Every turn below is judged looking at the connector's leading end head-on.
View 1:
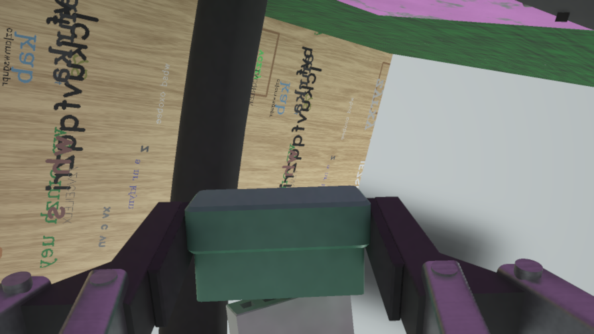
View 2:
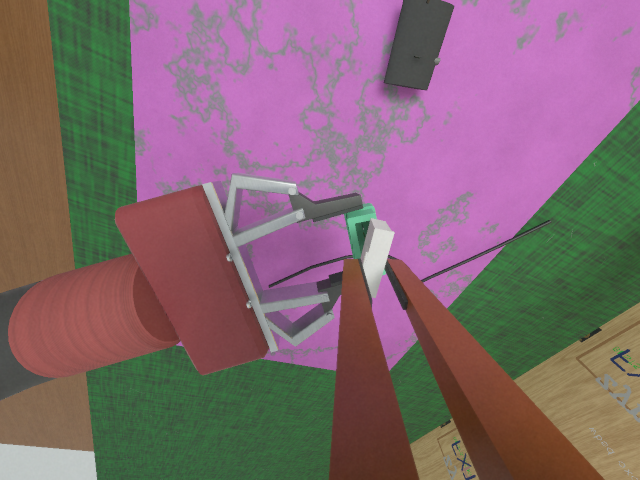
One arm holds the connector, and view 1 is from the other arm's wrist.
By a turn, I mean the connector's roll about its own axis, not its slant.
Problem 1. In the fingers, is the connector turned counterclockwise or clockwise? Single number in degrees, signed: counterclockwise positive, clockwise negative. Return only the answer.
11

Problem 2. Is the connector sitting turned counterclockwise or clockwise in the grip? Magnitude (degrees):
Counterclockwise, 11°

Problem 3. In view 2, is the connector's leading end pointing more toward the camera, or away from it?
Away
